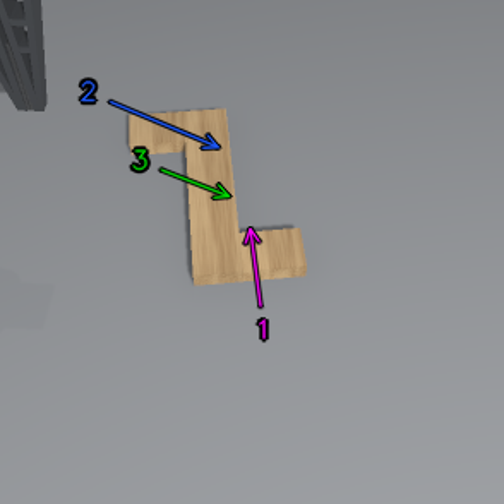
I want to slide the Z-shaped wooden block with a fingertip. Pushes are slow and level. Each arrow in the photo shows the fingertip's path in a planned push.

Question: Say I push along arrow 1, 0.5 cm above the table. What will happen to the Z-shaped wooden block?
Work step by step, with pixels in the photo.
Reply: The push goes from (260, 306) to (250, 228).
In the photo, it goes mostly up.
The center of mass is at (211, 189).
The push's line passes right of the center of mass.
Pushing up, right of the center of mass, turns it counterclockwise.
Answer: It slides, and turns counterclockwise by about 5° (seen from above).
